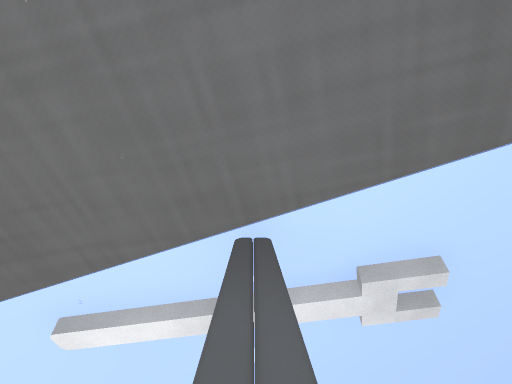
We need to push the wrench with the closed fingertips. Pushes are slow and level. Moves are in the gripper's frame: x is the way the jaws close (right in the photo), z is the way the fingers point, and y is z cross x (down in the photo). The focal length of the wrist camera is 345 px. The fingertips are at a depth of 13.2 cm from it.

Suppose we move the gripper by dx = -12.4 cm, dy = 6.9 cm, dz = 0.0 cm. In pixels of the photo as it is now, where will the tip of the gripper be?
(7, 342)

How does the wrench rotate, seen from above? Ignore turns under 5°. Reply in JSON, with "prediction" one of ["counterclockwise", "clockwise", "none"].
{"prediction": "none"}
